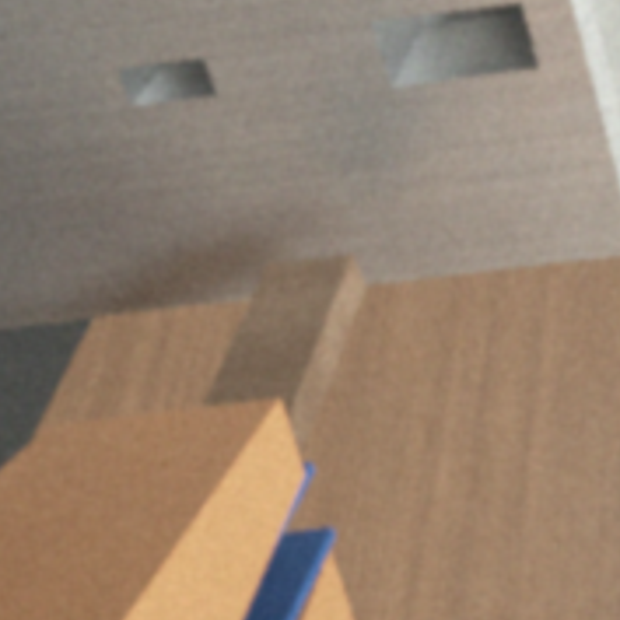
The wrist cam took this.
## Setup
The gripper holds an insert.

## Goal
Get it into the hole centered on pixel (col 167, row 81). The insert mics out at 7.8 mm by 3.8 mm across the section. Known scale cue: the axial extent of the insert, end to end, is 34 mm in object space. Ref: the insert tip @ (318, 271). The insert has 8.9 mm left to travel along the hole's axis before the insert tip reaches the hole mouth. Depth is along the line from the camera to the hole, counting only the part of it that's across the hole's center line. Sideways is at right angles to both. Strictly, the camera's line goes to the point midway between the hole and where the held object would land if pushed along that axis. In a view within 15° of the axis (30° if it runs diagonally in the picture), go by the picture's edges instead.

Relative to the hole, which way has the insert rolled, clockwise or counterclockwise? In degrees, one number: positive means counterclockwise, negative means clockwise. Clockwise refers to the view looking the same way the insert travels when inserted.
0

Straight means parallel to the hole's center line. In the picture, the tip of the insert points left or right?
left

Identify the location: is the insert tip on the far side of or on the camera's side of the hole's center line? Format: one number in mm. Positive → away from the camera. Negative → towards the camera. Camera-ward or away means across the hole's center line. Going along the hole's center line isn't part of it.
4

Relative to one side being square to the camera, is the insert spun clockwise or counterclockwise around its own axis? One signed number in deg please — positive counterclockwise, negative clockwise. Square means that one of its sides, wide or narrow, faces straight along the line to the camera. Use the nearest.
35

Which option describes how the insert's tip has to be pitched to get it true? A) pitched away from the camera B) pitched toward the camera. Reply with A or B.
A
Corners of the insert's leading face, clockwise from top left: (268, 261), (354, 251), (367, 282), (282, 292)
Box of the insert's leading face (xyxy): [268, 251, 367, 292]
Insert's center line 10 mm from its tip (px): (283, 354)
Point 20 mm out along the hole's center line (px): (68, 212)
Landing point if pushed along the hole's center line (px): (348, 212)
